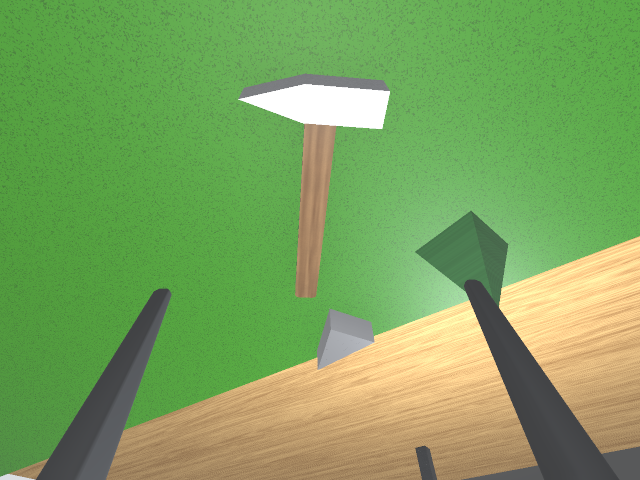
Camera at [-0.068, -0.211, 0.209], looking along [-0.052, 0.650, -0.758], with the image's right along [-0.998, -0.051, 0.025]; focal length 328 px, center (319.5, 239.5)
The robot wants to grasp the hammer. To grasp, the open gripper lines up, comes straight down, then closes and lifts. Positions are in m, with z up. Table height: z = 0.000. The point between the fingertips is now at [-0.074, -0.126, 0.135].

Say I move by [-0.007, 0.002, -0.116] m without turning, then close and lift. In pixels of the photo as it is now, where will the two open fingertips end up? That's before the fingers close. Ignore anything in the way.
[244, 148] and [406, 144]

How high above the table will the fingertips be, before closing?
0.019 m

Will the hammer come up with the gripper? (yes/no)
no

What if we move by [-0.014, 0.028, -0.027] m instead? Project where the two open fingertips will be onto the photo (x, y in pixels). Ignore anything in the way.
[234, 287] and [451, 281]

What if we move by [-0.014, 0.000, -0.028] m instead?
[228, 240] and [474, 233]

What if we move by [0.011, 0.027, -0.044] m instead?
[190, 257] and [393, 252]

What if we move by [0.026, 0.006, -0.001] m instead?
[101, 299] and [386, 291]
